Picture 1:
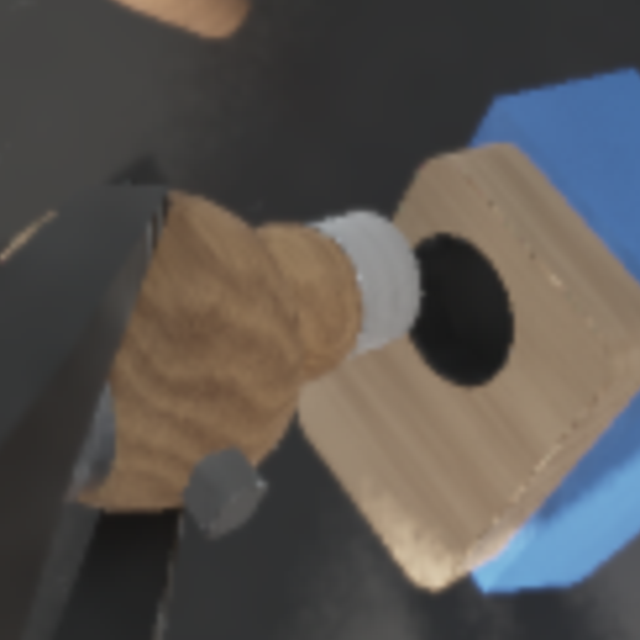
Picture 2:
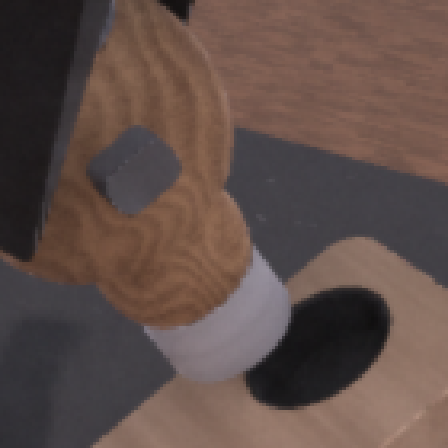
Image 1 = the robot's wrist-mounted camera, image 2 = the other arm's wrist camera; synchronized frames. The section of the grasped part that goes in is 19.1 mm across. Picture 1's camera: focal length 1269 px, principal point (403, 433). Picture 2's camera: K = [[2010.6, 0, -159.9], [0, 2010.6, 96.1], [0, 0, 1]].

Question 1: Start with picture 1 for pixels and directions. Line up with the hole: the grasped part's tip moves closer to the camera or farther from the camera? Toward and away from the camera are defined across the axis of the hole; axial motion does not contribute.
closer
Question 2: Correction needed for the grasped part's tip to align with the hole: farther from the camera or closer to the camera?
closer
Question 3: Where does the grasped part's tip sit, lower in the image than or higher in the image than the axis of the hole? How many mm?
8 mm higher
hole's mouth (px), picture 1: (454, 311)
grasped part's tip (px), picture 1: (376, 276)
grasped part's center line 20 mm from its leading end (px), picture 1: (269, 310)
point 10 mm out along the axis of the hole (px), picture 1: (403, 330)
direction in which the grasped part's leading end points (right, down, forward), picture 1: [0.71, -0.31, 0.63]
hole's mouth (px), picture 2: (316, 346)
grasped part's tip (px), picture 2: (233, 333)
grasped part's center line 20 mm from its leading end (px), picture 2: (158, 235)
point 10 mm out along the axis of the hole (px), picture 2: (279, 296)
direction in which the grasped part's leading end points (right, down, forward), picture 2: [0.59, 0.71, 0.38]
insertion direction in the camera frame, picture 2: [0.59, 0.71, 0.38]
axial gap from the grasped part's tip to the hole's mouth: 1 mm
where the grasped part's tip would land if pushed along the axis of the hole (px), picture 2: (237, 339)
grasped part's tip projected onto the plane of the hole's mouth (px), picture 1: (383, 274)
